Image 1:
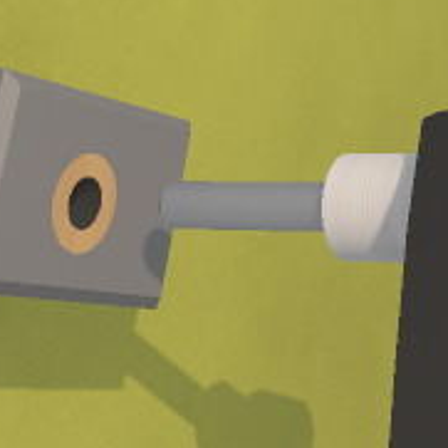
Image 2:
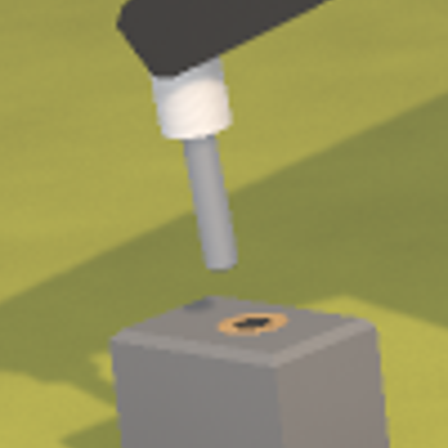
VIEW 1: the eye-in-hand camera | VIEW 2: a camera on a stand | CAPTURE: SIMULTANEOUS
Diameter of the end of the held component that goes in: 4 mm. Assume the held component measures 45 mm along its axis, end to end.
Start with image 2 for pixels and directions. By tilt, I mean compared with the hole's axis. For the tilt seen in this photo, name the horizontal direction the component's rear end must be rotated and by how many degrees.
Right, 4°
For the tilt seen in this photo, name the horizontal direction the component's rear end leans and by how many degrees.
Left, 4°
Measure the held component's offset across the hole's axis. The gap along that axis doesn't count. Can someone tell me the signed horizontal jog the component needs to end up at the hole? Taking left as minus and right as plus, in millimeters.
+2.8 mm
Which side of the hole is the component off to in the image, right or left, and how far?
Left, 2.8 mm
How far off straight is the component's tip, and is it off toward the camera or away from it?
4°, away from the camera
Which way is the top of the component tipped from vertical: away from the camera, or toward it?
toward
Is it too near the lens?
No
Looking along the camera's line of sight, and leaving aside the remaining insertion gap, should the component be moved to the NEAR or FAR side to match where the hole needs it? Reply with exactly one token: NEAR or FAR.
NEAR
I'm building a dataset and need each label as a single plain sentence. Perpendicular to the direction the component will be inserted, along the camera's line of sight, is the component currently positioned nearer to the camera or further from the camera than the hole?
It is positioned further from the camera.
